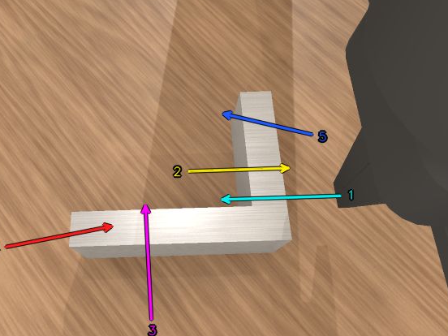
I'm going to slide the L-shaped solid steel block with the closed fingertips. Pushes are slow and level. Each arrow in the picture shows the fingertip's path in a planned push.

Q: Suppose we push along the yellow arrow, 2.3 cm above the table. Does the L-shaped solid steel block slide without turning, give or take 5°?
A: No
